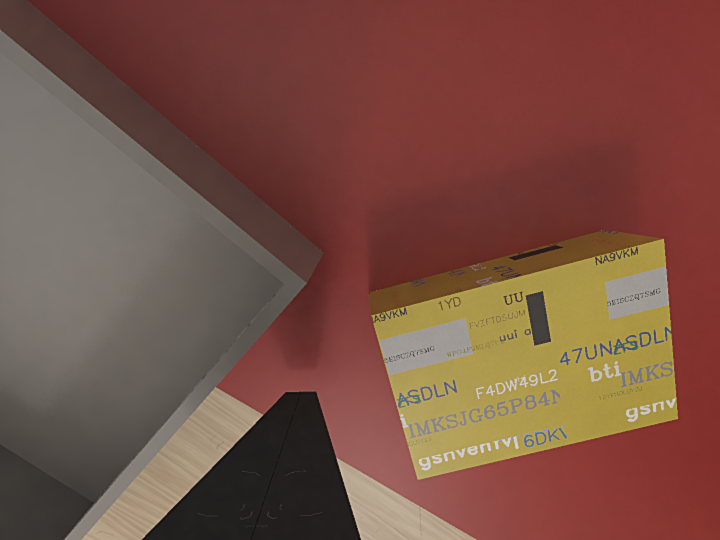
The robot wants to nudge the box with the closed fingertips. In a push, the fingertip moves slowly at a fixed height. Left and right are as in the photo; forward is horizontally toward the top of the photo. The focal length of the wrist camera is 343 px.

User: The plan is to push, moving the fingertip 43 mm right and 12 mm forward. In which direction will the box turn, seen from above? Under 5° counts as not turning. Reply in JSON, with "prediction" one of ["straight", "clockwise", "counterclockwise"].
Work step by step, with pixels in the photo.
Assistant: The push goes from (302, 401) to (413, 372).
In the photo, it goes mostly right.
The center of mass is at (513, 351).
The push's line passes through the center of mass.
Pushing right, through the center of mass, slides it with almost no turn.
Answer: {"prediction": "straight"}

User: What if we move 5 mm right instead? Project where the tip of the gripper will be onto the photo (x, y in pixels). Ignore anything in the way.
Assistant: (315, 401)

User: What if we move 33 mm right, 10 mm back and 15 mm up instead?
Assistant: (389, 449)

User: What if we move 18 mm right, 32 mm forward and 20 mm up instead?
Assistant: (346, 350)
